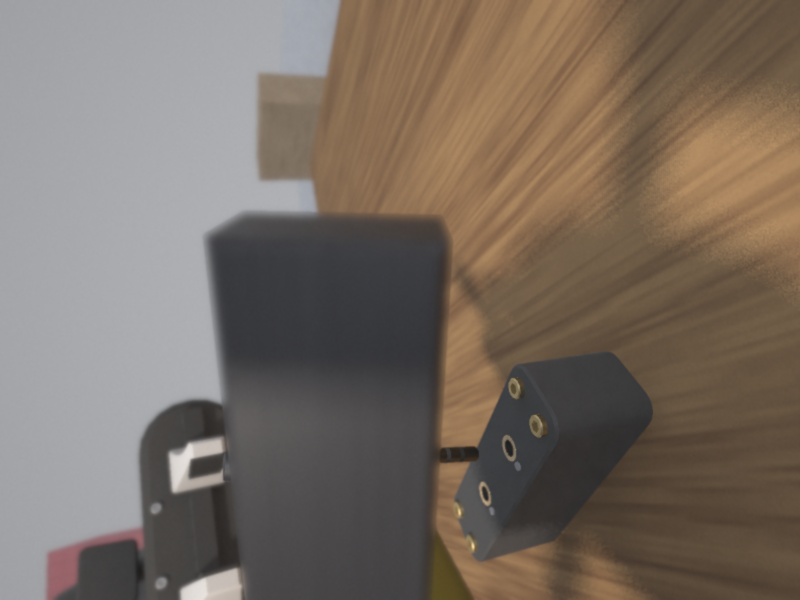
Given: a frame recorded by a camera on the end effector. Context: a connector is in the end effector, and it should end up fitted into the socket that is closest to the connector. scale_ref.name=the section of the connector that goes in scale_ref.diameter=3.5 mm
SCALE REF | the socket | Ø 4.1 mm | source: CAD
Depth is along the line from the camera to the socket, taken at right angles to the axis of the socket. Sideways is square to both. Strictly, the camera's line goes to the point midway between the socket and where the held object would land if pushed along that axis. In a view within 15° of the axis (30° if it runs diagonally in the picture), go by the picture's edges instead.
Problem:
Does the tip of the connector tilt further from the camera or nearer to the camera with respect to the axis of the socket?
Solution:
Further
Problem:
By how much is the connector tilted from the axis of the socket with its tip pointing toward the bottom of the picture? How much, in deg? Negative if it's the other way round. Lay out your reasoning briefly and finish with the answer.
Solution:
Tip at (476, 453)
50 mm back along its center line: (255, 464)
If it were straight, that would be at (254, 499)
The difference has a component of 33.3 px toward the top of the picture
At about 5.32 px/mm, that's 33.3 / 5.32 = 6.3 mm
Its back end leans asin(6.3 / 50) = 7° that way, so its tip points toward the bottom of the picture
So: 7
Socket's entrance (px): (509, 448)
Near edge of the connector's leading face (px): (479, 453)
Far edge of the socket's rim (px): (505, 448)
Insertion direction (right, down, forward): [0.94, -0.09, 0.32]
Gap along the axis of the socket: 9.1 mm
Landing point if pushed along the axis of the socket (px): (510, 446)
